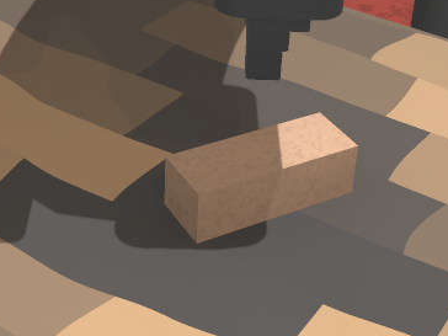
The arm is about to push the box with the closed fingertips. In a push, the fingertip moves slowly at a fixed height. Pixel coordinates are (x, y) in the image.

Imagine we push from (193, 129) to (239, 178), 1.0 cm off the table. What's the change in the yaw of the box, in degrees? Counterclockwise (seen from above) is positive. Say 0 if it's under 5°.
21
